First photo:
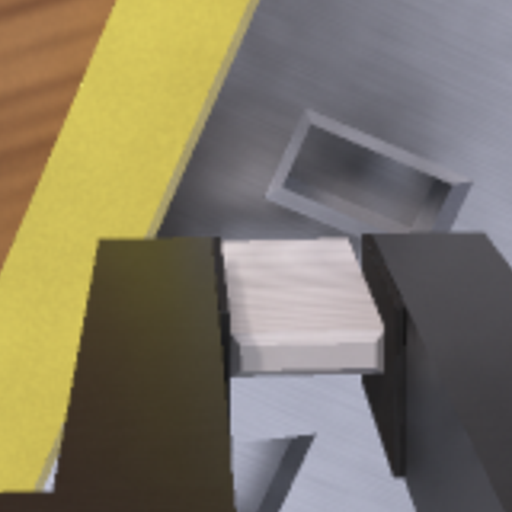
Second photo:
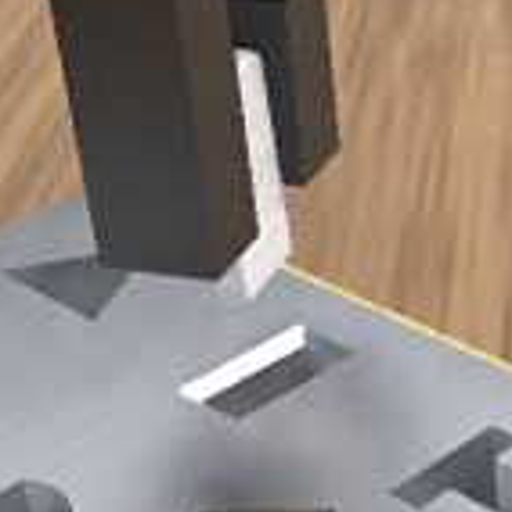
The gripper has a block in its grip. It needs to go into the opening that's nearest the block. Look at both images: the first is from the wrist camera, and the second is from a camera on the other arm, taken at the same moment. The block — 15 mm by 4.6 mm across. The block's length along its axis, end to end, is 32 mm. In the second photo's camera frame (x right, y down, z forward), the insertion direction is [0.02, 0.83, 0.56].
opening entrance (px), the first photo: [369, 189]
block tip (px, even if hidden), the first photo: [282, 256]
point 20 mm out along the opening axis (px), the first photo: [392, 230]
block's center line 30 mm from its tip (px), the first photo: [306, 348]
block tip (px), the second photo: [256, 280]
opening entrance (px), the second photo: [269, 371]
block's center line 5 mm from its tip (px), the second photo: [251, 249]
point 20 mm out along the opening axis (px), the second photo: [252, 246]
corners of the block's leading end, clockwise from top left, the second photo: [267, 258], [283, 259], [246, 303], [229, 302]
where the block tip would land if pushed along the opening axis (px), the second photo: [263, 326]
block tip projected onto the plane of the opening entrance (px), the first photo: [277, 239]
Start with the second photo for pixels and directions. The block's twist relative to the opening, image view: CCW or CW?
CCW
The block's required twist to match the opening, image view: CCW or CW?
CW
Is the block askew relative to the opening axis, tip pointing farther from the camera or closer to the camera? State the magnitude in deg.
closer, 1°
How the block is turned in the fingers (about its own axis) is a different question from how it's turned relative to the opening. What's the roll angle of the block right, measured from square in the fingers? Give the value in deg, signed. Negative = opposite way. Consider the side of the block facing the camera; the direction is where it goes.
0
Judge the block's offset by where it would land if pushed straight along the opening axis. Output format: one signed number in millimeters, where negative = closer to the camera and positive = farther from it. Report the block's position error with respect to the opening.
13
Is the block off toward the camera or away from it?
away
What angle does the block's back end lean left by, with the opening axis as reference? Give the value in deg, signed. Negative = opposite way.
2
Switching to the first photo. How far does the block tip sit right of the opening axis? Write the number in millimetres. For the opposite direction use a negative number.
-11
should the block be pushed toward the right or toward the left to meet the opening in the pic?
toward the right
